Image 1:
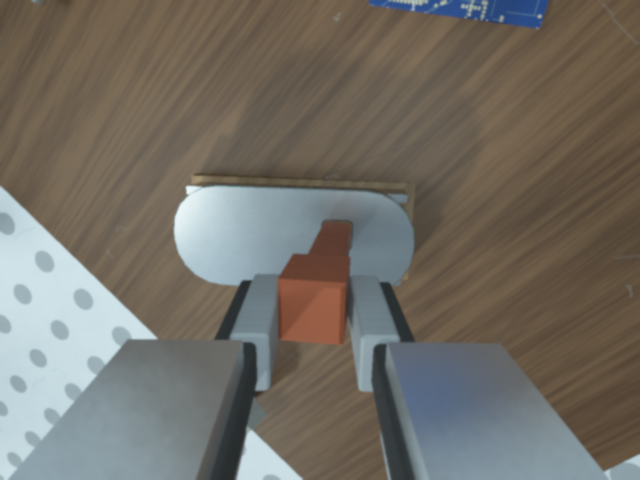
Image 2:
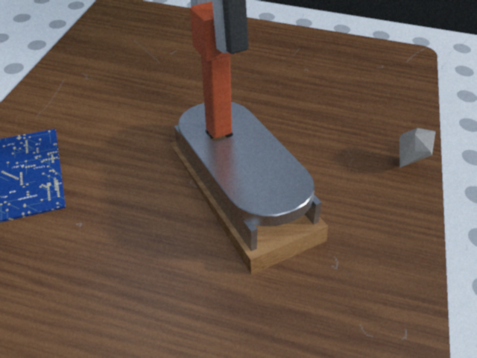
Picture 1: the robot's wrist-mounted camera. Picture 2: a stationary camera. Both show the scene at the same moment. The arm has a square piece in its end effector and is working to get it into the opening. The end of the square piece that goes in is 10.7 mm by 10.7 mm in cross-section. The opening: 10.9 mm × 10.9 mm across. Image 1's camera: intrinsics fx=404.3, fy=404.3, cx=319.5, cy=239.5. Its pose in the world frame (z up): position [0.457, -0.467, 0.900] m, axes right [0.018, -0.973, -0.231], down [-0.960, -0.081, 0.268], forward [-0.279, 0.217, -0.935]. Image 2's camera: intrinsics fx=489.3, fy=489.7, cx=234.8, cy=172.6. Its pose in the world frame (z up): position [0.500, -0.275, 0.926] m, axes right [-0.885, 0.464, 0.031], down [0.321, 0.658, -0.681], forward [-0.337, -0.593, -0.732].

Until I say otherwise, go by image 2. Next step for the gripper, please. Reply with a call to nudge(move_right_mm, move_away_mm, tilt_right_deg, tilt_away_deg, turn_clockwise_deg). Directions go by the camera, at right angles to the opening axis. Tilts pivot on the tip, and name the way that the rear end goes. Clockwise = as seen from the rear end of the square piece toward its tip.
nudge(0.0, 0.0, 0, 0, 0)

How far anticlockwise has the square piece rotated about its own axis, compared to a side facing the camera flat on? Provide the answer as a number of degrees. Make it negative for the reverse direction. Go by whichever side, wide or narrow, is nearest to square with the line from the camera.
24.6
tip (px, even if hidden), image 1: [336, 236]
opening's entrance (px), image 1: [336, 235]
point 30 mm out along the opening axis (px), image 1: [327, 261]
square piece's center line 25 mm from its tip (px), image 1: [329, 257]
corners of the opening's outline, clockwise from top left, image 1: [322, 220], [351, 221], [350, 250], [322, 248]
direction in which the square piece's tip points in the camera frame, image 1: [0.13, -0.28, 0.95]
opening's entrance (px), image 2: [219, 132]
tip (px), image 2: [218, 130]
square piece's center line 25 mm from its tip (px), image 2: [216, 88]
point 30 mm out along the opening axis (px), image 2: [216, 81]
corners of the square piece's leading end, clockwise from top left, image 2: [206, 128], [223, 123], [231, 133], [214, 138]
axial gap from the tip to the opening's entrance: 1.1 mm
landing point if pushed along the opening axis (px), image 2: [219, 132]
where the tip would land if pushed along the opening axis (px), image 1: [336, 235]

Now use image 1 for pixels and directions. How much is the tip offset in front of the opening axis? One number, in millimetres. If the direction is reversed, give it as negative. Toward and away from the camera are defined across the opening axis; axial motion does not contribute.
0.0
